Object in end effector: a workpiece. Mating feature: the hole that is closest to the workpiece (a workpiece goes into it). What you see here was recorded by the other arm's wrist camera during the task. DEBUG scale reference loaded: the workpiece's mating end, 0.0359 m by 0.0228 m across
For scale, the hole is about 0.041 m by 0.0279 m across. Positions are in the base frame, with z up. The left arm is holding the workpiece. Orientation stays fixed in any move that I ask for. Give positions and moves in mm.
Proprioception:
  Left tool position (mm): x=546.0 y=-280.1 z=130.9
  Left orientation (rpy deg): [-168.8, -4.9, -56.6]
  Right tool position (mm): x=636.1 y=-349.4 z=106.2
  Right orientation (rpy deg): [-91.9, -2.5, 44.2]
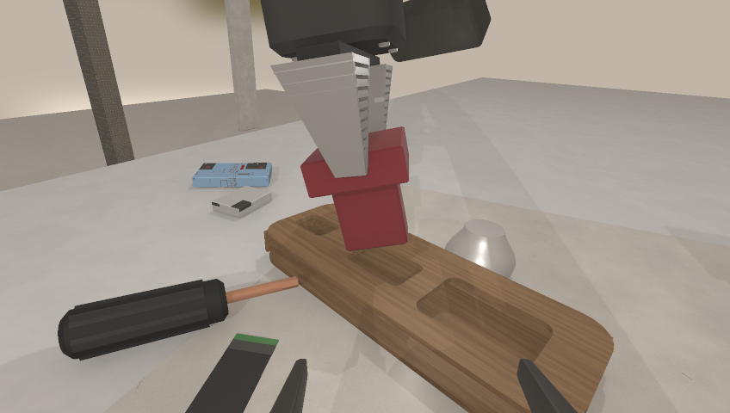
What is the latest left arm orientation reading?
[-168.8, -4.9, -56.6]
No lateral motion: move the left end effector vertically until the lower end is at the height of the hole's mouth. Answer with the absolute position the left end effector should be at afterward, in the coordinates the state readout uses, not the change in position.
x=546.0 y=-280.1 z=117.8
